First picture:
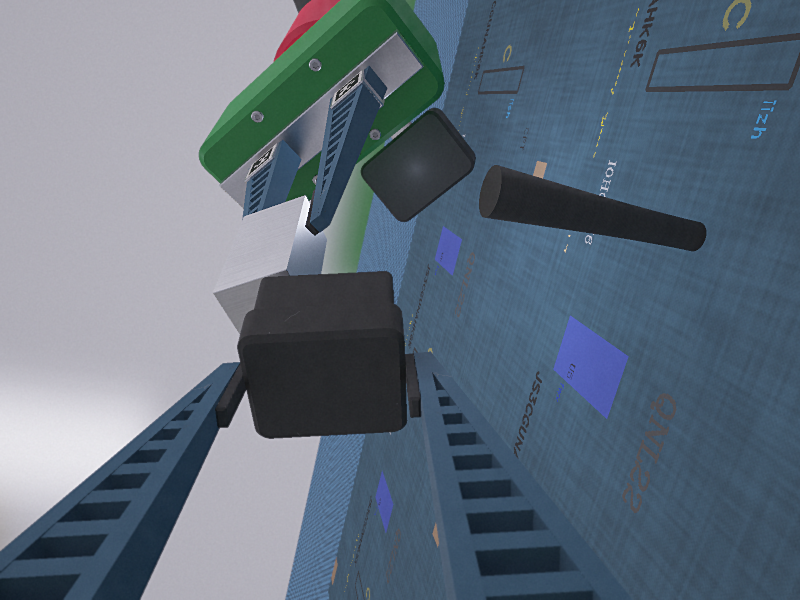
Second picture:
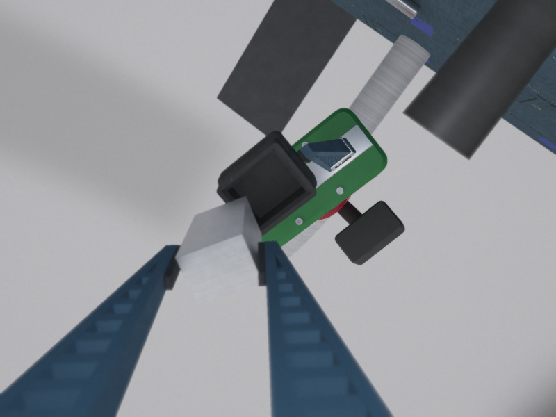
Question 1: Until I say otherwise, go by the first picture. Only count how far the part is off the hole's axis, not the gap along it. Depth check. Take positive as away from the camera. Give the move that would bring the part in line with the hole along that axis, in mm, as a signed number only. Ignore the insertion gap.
-5.1
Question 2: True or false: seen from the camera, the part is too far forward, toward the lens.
False
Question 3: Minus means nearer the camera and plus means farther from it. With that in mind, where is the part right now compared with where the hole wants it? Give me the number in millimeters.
+5.1 mm
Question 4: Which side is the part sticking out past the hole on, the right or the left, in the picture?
left
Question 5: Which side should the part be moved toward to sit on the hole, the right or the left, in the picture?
right
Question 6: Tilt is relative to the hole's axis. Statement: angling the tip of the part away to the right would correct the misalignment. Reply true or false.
true
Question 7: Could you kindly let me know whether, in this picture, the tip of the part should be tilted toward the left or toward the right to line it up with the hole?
The tip should be tilted toward the right.
